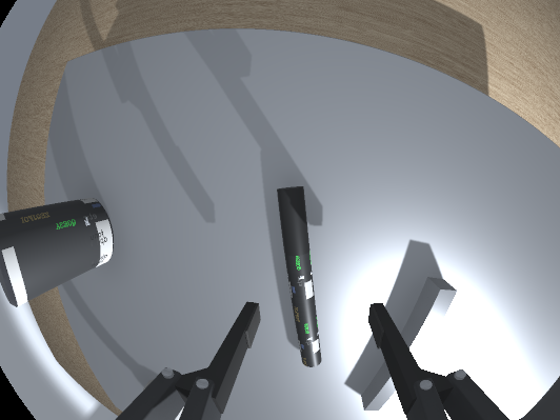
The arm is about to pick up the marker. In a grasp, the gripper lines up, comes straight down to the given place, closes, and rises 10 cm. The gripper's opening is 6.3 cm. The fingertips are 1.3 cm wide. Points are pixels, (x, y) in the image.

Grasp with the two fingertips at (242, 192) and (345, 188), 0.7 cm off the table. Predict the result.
It's held firmly, and lifts cleanly.
